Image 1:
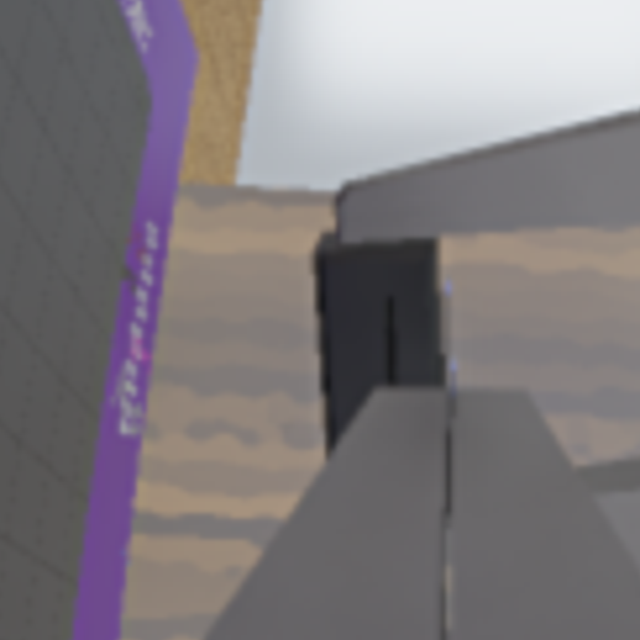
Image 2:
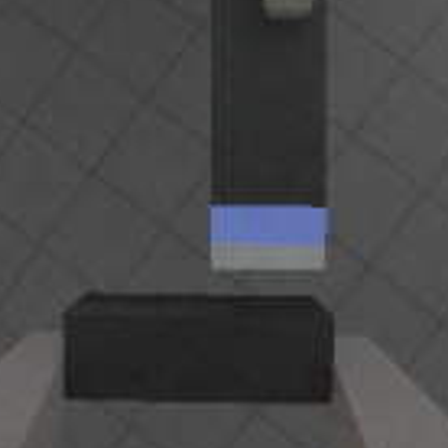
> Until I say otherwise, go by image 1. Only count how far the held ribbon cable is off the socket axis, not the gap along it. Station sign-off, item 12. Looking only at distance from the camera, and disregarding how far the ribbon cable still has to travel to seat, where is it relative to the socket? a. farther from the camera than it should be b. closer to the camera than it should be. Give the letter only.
b
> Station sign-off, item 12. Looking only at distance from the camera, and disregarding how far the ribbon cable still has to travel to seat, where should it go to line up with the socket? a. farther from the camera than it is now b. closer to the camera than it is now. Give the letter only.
a
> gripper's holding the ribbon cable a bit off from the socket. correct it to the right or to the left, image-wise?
to the left
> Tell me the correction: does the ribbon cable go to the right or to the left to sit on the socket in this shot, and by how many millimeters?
To the left, 8.2 millimeters
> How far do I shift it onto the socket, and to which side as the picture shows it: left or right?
8.2 mm to the left
